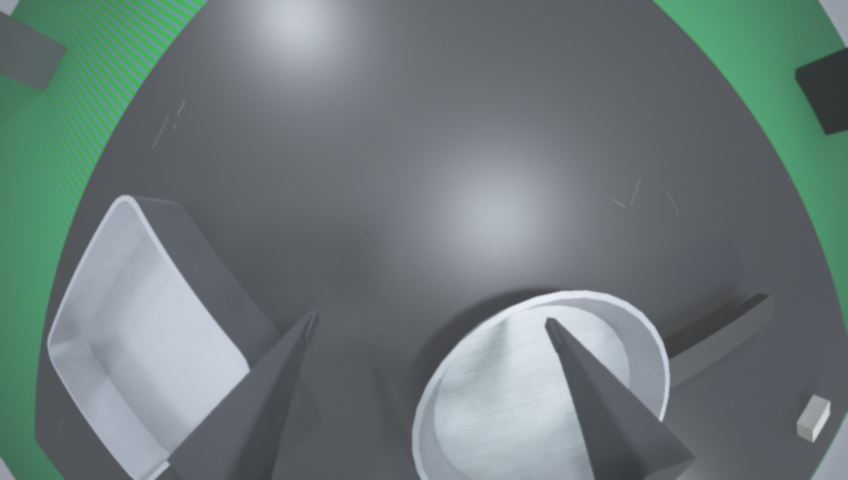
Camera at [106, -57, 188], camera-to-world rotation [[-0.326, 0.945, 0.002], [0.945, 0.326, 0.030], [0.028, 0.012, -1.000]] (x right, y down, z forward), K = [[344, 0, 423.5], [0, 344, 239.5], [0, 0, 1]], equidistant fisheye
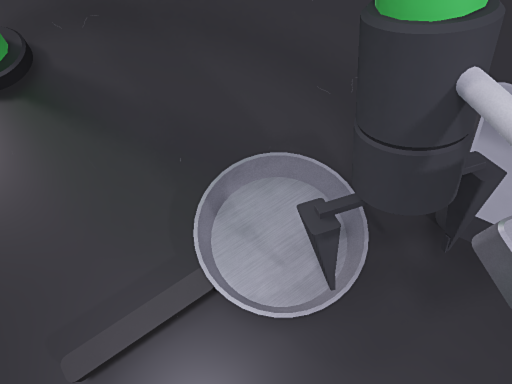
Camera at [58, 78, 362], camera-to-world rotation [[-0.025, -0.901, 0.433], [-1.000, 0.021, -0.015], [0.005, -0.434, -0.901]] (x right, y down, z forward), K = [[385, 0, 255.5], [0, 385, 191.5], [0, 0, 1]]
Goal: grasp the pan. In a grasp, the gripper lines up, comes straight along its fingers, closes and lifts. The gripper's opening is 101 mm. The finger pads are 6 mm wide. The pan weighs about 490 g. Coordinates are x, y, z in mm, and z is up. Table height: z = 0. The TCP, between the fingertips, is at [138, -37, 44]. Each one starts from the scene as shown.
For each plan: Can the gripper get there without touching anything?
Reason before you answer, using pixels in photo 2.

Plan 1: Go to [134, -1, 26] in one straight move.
Path of the gripper's tip: [389, 268] to [342, 279]
Height above the table: 44 mm to 26 mm
Nothing is in the way.
Answer: Yes.

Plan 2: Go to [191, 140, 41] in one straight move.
Path of the gripper's tip: [389, 268] to [182, 215]
Height above the table: 44 mm to 41 mm
Nothing is in the way.
Answer: Yes.
